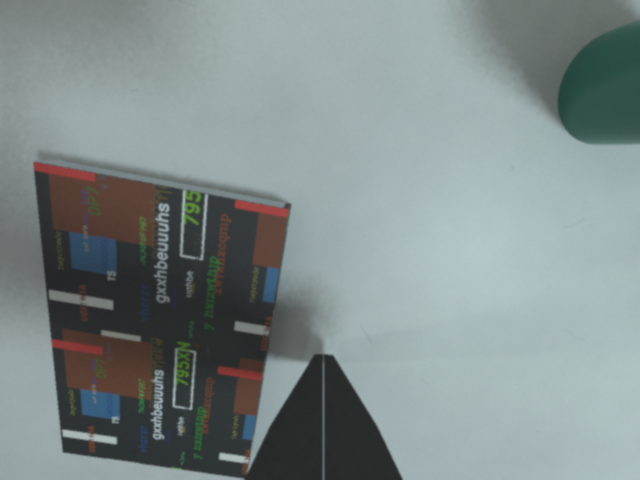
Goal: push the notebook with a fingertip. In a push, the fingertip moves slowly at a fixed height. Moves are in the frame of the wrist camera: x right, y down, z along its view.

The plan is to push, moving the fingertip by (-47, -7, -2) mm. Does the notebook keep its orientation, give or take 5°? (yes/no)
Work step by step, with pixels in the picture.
The push goes from (323, 363) to (213, 348).
In the picture, it goes mostly left.
The center of mass is at (165, 340).
The push's line passes through the center of mass.
Pushing left, through the center of mass, slides it with almost no turn.
Answer: yes

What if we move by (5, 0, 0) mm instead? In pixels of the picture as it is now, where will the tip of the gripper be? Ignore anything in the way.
(335, 363)

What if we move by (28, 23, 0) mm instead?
(387, 417)

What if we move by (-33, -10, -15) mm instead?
(236, 354)
